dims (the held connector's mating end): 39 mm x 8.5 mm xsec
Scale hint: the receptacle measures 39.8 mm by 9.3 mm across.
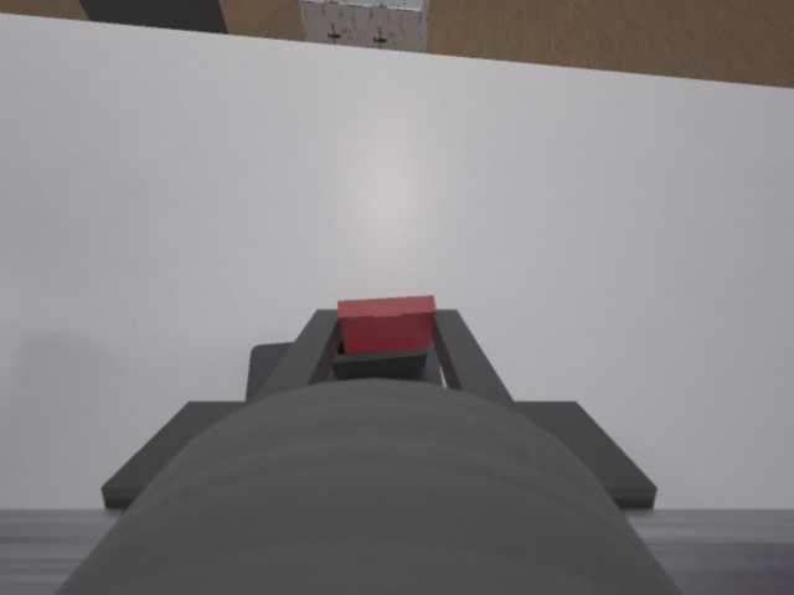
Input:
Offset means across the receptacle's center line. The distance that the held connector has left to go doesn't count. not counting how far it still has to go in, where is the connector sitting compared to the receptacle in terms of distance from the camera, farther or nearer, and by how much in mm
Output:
nearer, 4.6 mm

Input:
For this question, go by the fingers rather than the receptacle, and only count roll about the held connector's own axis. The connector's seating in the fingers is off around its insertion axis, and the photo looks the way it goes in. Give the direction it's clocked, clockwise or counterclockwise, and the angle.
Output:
counterclockwise, 5°

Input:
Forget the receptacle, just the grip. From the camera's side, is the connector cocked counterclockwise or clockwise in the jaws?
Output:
counterclockwise

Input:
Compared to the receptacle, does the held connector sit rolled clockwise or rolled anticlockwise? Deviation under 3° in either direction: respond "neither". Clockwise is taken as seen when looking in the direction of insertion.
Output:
neither

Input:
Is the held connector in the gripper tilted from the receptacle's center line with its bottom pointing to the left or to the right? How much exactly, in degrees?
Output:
0°

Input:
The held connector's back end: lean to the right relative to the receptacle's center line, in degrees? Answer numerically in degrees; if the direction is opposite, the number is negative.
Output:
0

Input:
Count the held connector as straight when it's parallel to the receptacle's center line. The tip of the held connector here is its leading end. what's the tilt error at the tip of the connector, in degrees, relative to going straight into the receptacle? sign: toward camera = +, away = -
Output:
+6°

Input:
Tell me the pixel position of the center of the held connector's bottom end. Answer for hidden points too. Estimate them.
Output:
(387, 343)

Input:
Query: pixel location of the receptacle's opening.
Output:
(378, 343)

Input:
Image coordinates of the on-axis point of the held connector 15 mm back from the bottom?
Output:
(386, 324)

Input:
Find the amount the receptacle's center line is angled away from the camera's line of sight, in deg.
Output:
28

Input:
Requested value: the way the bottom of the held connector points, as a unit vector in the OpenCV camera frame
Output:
[0.00, 0.64, 0.77]

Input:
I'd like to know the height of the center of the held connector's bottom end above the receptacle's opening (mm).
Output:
8.5

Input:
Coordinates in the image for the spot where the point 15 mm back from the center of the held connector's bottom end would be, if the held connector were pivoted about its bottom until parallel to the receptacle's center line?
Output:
(386, 327)

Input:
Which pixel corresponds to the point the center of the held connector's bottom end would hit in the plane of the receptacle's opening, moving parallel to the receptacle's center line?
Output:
(387, 351)
